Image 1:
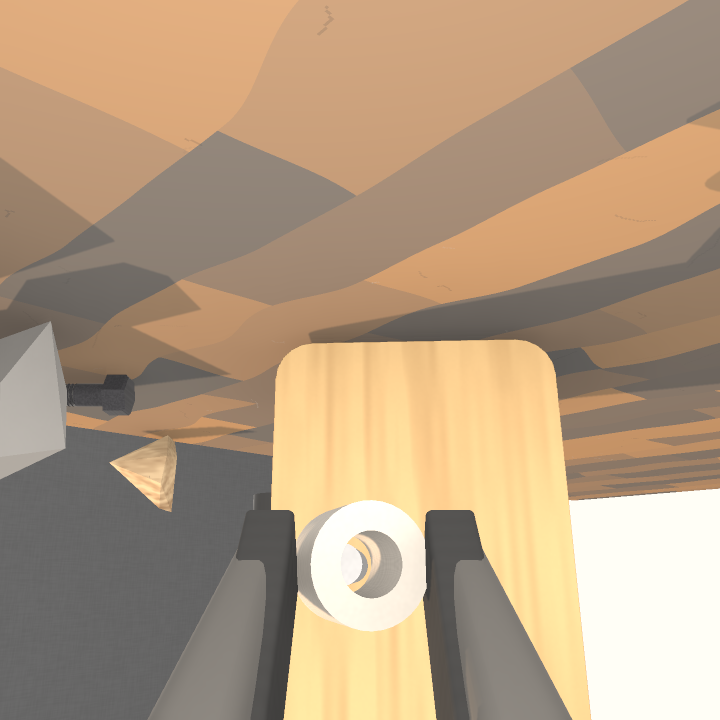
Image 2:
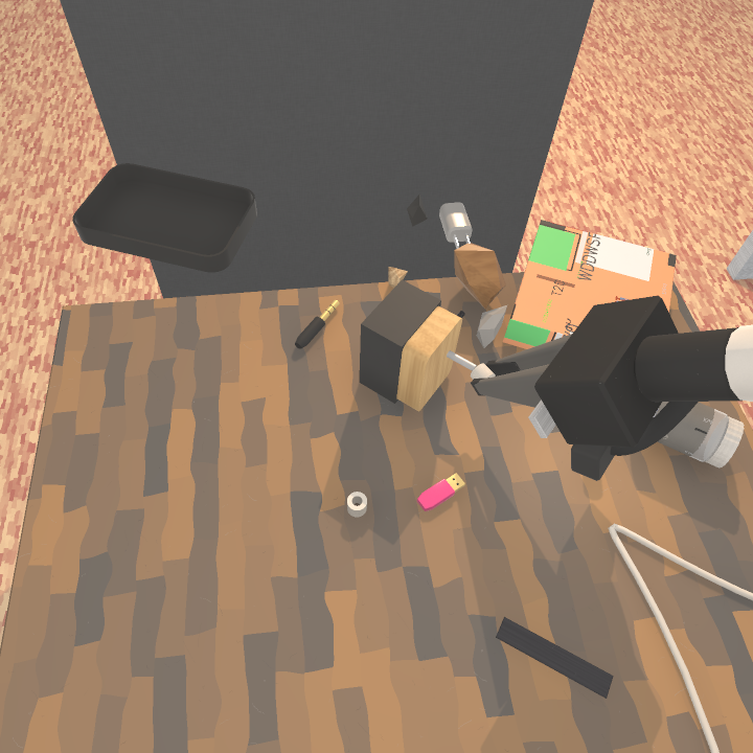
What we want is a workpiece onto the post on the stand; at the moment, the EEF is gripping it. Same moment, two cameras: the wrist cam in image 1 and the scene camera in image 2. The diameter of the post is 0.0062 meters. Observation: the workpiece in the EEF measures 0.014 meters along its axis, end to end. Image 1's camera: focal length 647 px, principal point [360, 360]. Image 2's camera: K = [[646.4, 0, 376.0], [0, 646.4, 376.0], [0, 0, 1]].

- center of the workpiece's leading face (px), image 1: [344, 564]
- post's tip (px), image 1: [341, 564]
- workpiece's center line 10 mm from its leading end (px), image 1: [363, 563]
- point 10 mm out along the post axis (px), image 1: [336, 563]
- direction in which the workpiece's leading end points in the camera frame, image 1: [-0.28, 0.29, 0.91]
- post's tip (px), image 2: [474, 368]
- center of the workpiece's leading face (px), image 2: [477, 370]
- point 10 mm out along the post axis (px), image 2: [485, 374]
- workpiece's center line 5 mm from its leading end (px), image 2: [481, 374]
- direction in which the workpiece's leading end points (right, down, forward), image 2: [-0.60, -0.67, 0.45]
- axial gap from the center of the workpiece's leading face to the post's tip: 2.6 mm
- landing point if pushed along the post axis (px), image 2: [474, 368]
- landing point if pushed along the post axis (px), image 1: [345, 564]
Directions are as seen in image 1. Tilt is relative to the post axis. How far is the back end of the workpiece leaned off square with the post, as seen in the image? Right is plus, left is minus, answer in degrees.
18.9°
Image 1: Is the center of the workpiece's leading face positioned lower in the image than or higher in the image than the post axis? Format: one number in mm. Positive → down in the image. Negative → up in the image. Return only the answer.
0.0
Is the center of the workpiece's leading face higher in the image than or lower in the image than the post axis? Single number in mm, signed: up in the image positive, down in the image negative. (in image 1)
0.0
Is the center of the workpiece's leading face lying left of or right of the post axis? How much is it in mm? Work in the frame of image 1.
right, 0.5 mm
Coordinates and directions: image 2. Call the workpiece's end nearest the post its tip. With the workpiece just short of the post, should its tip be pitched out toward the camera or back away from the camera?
Out toward the camera
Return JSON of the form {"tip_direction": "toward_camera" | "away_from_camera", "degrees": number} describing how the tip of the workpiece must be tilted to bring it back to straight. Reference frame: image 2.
{"tip_direction": "toward_camera", "degrees": 11.8}
